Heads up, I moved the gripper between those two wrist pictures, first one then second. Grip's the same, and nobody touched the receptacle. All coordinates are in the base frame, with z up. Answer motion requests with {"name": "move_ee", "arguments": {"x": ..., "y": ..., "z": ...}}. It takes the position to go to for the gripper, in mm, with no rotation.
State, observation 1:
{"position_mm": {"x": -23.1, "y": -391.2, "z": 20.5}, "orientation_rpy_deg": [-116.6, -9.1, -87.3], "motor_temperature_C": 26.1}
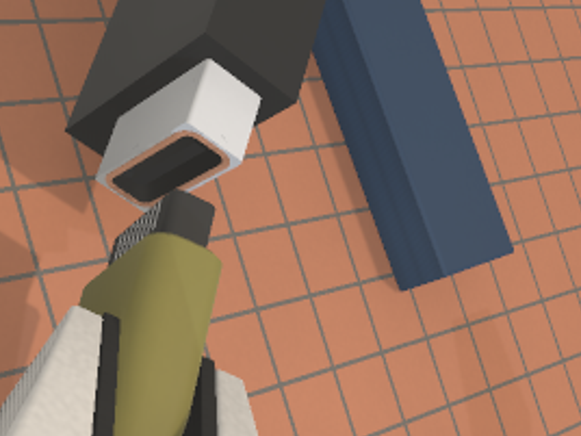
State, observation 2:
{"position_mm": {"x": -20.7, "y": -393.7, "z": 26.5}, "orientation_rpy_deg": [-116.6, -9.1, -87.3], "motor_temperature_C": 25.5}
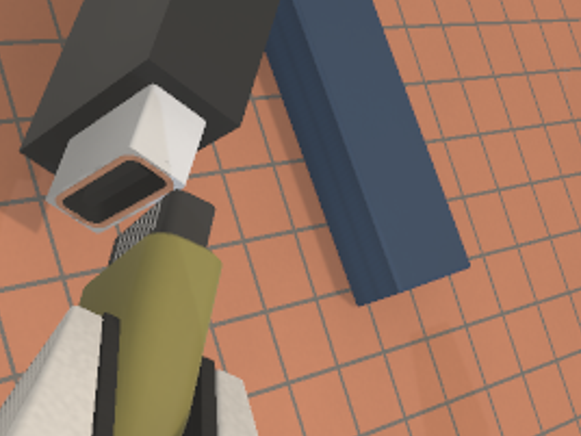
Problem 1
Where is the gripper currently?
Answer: {"x": -20.7, "y": -393.7, "z": 26.5}

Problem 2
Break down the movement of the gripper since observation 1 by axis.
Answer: {"x": 2.4, "y": -2.5, "z": 6.0}
